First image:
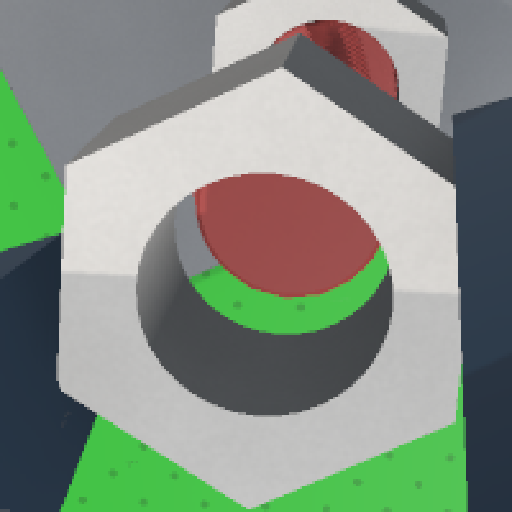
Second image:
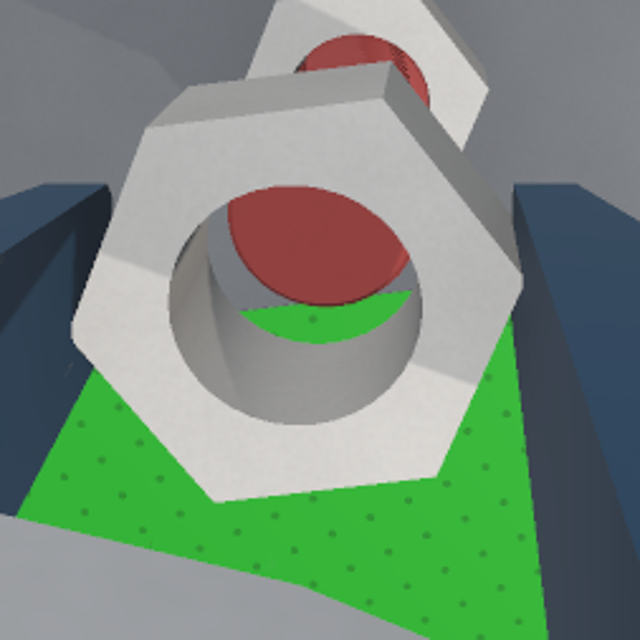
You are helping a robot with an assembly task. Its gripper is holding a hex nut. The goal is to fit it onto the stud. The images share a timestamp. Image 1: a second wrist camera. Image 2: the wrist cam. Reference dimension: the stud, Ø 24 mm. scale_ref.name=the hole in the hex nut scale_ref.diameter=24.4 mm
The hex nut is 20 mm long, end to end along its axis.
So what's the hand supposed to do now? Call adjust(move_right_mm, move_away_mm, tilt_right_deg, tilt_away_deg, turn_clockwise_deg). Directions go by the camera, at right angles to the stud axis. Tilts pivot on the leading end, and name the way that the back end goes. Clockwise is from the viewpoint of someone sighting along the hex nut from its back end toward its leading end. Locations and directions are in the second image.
adjust(0.0, 0.0, 0, 0, 0)

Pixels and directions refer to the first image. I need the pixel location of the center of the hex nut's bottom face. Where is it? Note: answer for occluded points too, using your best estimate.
(284, 230)

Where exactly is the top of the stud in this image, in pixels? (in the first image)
(292, 206)

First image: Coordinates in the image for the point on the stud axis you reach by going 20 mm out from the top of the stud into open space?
(274, 263)

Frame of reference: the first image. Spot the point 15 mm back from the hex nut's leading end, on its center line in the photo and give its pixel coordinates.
(270, 277)

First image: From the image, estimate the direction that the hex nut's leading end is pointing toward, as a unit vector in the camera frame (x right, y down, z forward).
[0.00, -0.21, 0.98]

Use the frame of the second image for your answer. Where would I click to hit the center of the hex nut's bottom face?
(316, 241)

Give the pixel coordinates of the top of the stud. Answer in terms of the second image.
(323, 217)

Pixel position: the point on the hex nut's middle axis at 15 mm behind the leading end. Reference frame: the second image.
(301, 288)

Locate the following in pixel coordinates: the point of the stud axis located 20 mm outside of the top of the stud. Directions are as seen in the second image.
(306, 273)

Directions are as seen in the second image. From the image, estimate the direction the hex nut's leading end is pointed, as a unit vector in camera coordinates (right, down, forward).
[0.00, -0.22, 0.98]

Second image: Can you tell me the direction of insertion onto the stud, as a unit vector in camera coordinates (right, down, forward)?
[0.00, -0.21, 0.98]

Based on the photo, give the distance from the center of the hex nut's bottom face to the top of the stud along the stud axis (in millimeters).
9

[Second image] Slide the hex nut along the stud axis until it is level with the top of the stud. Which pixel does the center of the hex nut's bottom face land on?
(323, 217)

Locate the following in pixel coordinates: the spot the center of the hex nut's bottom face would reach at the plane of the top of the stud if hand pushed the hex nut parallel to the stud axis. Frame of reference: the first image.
(292, 206)
